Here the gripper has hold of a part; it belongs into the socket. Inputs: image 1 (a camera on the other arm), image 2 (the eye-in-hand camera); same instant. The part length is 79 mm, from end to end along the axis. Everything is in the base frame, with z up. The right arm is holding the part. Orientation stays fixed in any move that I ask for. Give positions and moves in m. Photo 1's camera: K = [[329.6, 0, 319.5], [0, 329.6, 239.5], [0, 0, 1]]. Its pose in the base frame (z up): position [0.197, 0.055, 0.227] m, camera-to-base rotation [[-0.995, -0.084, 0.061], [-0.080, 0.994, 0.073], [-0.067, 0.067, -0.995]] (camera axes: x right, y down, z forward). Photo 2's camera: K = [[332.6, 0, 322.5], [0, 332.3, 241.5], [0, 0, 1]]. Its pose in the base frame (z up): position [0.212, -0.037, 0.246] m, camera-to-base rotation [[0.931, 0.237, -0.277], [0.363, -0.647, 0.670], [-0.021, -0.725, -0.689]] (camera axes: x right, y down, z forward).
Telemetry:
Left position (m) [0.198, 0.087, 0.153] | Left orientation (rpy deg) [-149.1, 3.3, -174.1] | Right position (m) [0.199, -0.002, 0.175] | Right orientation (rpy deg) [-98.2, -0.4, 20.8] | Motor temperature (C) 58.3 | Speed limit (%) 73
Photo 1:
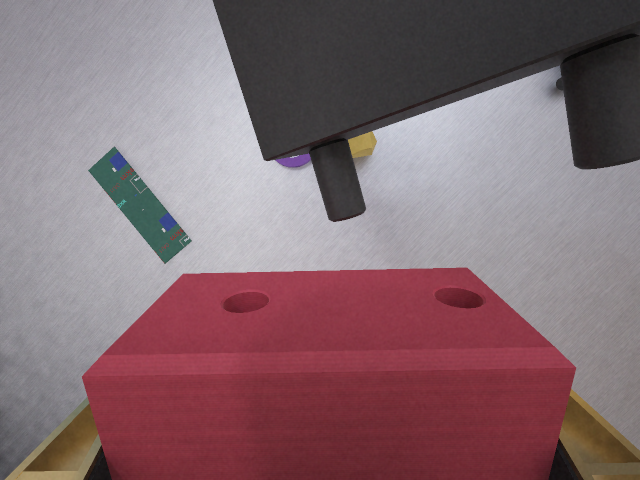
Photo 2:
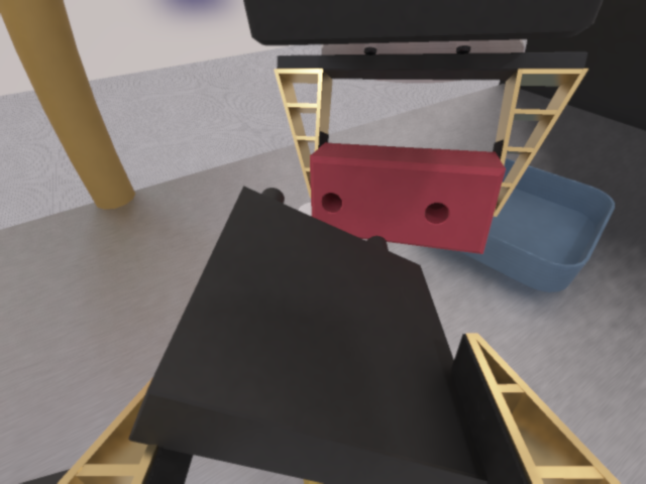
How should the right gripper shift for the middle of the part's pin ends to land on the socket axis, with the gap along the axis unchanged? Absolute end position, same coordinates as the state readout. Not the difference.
[0.217, -0.001, 0.175]
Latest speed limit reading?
73%
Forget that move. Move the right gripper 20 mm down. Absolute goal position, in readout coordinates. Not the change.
[0.199, -0.002, 0.155]
